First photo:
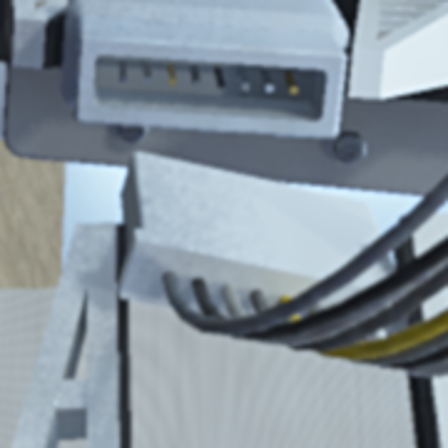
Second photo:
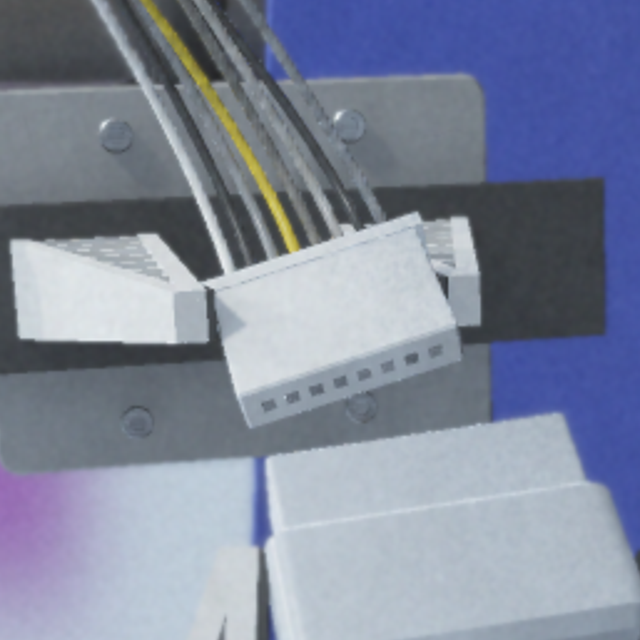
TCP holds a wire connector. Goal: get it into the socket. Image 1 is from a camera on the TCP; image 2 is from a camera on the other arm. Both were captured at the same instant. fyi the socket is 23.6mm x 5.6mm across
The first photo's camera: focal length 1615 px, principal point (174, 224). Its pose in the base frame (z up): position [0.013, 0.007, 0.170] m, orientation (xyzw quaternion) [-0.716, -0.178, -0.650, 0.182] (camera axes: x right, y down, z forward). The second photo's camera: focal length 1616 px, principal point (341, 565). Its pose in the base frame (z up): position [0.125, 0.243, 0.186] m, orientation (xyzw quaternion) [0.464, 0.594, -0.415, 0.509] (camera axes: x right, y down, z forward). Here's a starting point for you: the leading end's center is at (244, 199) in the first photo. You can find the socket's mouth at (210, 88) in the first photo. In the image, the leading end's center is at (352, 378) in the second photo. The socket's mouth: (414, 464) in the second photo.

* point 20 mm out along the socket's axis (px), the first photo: (224, 150)
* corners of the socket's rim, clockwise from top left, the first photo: (95, 54), (328, 69), (322, 122), (92, 107)
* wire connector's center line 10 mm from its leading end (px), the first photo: (258, 249)
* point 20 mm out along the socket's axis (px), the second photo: (372, 311)
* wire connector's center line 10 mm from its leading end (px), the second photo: (331, 316)
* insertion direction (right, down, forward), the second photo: [0.18, 0.79, -0.59]
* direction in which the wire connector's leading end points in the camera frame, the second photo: [0.22, 0.72, -0.66]
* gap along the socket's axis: 16.8 mm
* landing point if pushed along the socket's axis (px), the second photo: (385, 507)
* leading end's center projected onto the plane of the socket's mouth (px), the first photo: (231, 143)
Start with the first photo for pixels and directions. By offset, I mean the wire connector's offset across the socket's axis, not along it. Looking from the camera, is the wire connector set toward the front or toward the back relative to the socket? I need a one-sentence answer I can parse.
It is set toward the back.
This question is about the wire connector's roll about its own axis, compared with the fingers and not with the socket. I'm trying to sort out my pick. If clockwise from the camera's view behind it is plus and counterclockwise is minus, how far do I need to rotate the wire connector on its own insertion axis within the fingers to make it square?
-16°
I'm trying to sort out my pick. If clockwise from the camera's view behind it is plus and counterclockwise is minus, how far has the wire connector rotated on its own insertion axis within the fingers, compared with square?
16°
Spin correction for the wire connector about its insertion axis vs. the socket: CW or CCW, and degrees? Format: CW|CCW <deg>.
CCW 11
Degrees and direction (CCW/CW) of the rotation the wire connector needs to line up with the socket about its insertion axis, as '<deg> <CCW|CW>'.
11 CCW
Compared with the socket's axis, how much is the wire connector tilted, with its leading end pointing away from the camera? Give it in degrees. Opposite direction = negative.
-6
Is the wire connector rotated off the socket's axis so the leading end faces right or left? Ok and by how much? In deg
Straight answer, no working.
1 degree left
